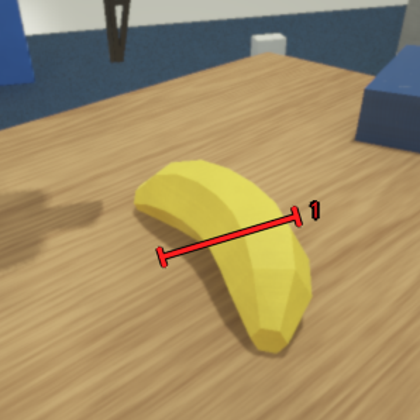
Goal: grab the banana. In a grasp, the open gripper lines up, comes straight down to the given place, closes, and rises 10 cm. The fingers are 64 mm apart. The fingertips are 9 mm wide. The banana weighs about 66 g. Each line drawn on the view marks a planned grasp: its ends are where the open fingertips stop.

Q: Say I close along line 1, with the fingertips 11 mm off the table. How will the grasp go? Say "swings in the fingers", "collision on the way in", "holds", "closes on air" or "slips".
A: holds
